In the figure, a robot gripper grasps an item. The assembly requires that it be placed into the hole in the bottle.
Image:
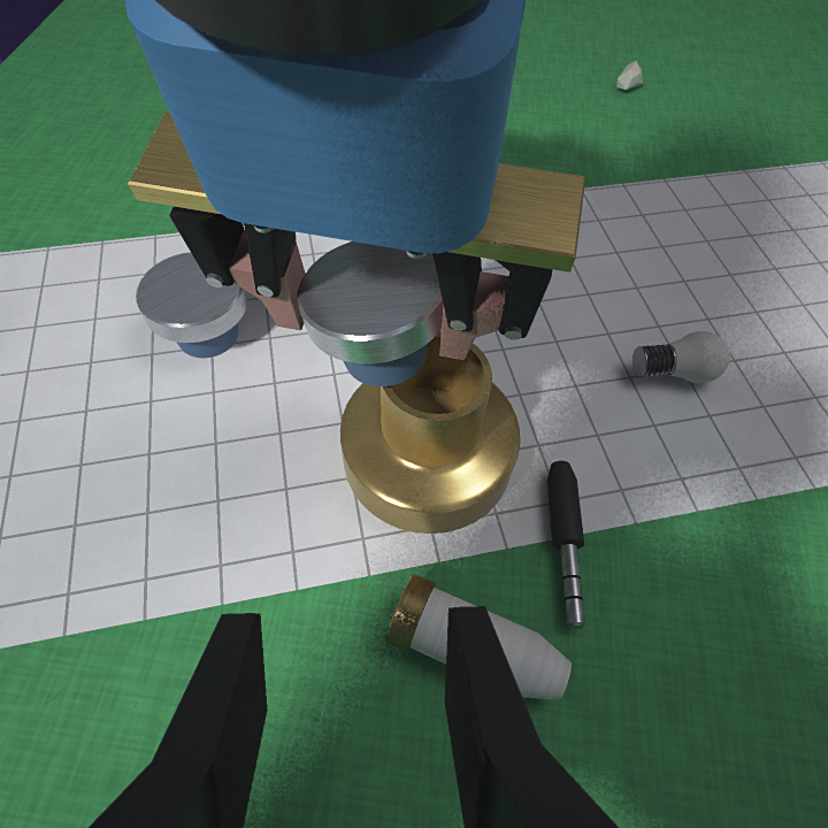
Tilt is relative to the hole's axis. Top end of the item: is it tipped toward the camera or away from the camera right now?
away
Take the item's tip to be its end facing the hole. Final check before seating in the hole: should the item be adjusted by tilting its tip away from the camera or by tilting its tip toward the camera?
It should be adjusted by tilting its tip 3° away from the camera.
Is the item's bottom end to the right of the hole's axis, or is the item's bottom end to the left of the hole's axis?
left
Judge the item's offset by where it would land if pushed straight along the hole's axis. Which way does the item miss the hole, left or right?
left
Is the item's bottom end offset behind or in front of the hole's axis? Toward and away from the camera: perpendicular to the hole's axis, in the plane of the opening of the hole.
behind
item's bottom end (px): (385, 354)
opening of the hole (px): (436, 373)
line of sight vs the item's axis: 43 deg
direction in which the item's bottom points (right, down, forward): [0.10, 0.59, 0.80]
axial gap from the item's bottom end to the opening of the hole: 4.9 mm
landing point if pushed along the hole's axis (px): (385, 363)
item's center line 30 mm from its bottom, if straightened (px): (385, 289)
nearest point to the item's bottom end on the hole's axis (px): (437, 364)
